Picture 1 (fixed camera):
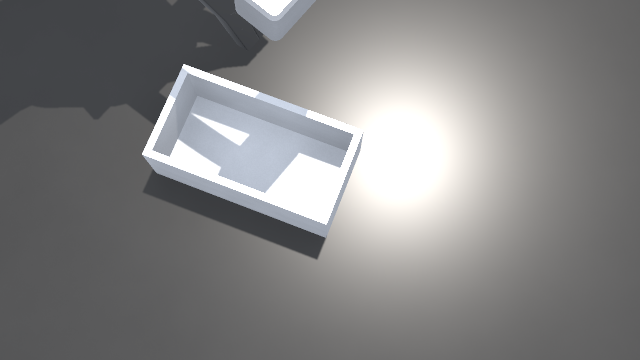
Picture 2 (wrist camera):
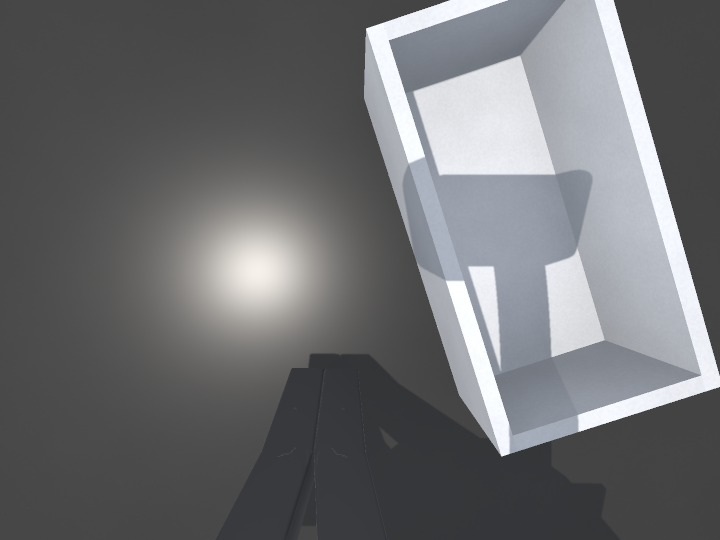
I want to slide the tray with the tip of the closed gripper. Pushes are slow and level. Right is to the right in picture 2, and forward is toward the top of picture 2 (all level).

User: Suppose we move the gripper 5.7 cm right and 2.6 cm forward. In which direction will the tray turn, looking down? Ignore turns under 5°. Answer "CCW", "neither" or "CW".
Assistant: CCW
